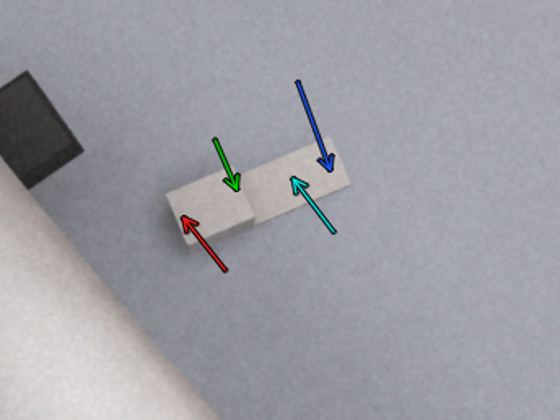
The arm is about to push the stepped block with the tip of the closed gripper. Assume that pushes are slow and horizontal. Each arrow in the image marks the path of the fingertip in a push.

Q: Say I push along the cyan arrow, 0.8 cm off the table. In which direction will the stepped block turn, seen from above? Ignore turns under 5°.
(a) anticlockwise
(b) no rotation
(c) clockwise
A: a

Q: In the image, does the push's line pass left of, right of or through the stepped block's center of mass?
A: Right of it

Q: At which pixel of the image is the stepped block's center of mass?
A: (230, 204)

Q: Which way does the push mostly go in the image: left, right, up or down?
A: up

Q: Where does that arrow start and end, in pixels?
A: From (333, 232) to (293, 179)
